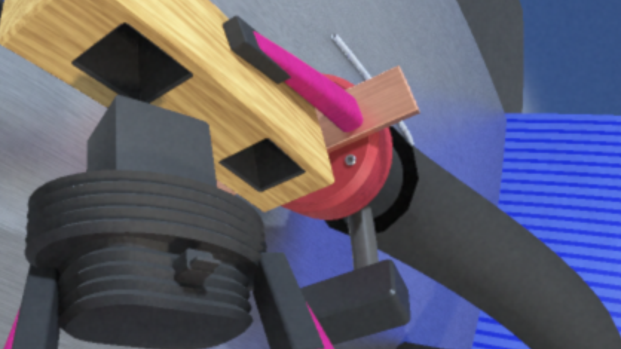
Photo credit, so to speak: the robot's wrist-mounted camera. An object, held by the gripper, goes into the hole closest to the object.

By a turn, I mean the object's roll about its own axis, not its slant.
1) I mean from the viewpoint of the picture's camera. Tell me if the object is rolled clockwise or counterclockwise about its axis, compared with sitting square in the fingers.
Clockwise

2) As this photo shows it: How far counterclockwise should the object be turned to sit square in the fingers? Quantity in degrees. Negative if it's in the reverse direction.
25.7

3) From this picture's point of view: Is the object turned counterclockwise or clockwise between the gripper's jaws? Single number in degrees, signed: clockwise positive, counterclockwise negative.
25.7
